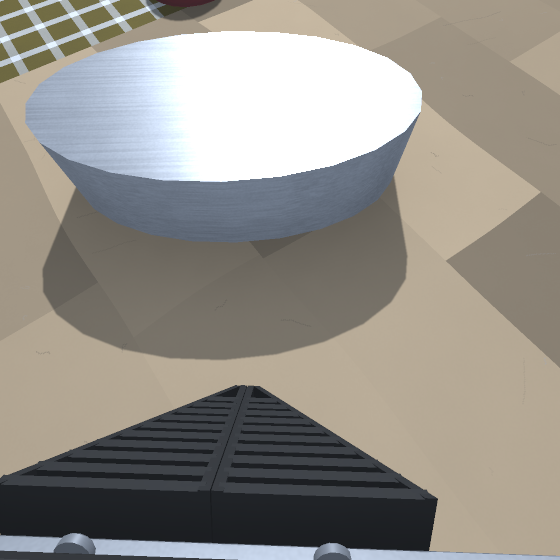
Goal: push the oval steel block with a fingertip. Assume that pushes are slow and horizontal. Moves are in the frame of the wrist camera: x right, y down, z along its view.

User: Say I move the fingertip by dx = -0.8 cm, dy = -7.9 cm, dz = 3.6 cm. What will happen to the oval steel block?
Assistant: It slides along with almost no turn.
